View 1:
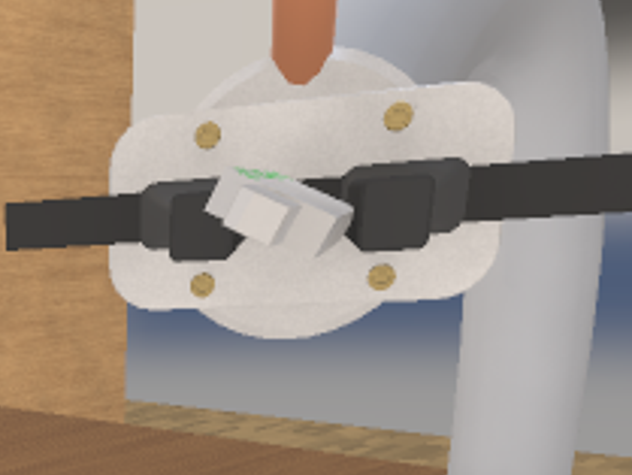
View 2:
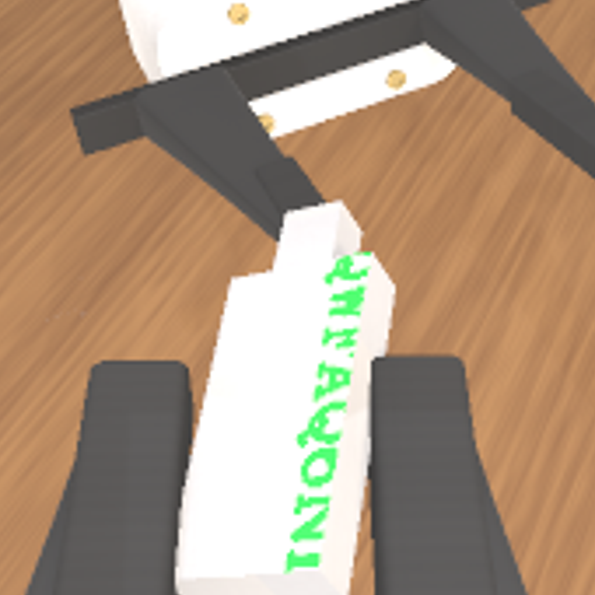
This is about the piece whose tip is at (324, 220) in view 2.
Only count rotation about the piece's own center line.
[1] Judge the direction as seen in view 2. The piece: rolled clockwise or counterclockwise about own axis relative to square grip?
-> Counterclockwise
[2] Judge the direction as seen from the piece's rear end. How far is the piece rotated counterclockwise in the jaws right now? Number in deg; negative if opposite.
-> 27
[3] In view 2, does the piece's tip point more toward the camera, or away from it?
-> Away
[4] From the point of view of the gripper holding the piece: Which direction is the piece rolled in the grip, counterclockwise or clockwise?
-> Counterclockwise
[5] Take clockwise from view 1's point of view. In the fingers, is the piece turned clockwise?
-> Yes
